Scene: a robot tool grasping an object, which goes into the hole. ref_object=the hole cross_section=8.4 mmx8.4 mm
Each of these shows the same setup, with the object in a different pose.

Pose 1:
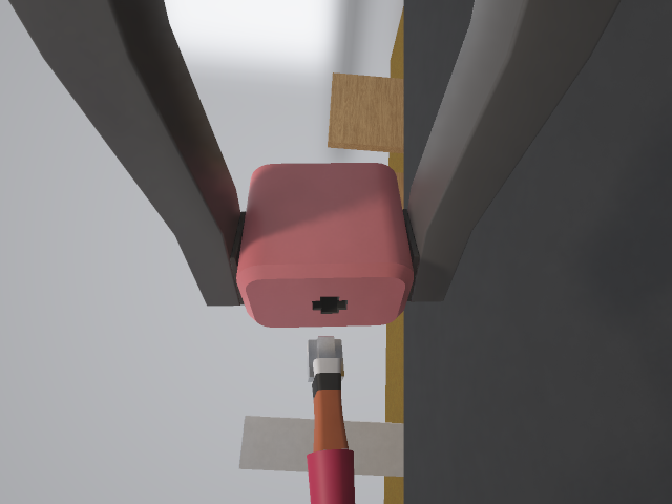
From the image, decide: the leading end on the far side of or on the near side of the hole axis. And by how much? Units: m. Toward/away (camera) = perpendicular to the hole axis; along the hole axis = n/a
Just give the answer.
0.0020 m to the near side
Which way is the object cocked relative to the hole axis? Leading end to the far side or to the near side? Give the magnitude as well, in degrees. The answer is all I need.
3° to the near side

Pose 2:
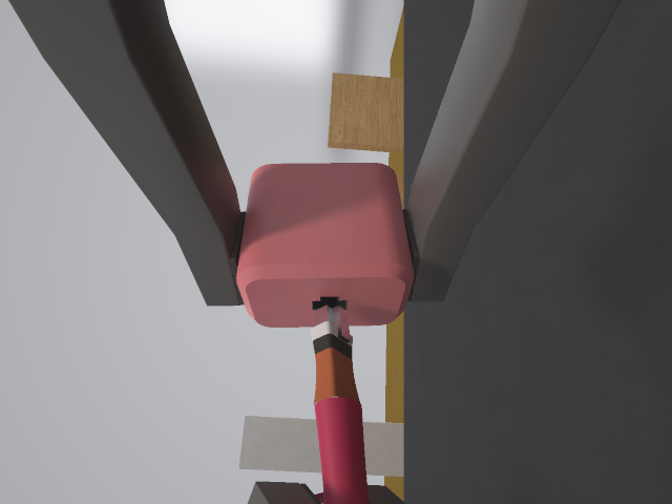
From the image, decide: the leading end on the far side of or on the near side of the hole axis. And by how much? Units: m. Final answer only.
0.0000 m
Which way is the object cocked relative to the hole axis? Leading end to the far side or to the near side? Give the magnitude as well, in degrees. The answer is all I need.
7° to the far side
